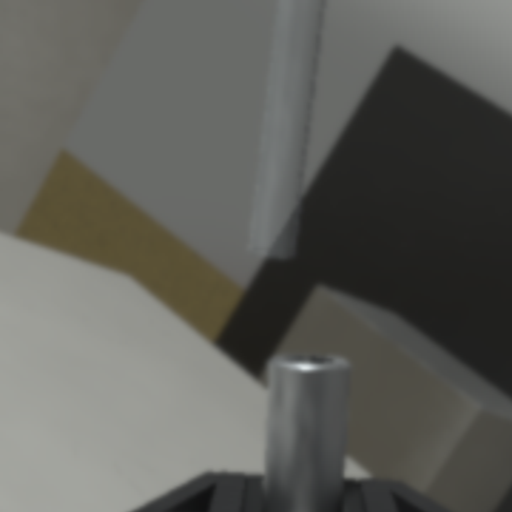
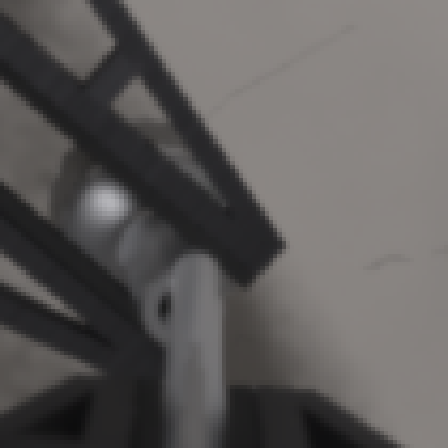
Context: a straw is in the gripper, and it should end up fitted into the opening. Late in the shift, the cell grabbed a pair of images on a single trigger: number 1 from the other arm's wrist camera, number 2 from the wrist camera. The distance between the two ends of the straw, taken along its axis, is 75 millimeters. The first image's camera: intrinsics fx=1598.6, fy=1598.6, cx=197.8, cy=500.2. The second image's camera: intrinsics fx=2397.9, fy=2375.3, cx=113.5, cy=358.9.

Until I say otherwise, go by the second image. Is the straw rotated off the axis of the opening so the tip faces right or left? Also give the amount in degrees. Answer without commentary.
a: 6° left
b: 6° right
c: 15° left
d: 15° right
b
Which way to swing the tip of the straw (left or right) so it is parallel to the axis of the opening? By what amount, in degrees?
left, 6°
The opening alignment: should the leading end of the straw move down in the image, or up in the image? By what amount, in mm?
down, 6.5 mm
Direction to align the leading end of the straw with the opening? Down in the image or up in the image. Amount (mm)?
down, 6.5 mm
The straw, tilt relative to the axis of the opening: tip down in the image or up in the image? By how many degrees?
0°
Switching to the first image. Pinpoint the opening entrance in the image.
(310, 359)
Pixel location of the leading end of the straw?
(271, 253)
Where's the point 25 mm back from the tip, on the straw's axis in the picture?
(300, 13)
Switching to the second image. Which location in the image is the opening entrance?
(183, 310)
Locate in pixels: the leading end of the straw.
(196, 275)
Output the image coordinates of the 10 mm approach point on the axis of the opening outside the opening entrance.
(193, 332)
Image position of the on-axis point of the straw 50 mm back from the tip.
(193, 411)
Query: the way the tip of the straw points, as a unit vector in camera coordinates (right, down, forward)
[0.04, -0.26, 0.97]
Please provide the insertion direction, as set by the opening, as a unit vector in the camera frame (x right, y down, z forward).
[-0.07, -0.25, 0.97]
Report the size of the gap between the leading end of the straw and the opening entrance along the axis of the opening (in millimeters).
12.0 mm
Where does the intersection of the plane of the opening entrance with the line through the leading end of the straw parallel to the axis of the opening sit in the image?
(184, 251)
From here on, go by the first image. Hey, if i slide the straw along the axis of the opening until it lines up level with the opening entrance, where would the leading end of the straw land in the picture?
(266, 363)
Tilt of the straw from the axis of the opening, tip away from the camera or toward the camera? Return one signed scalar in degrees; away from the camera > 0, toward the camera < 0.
4
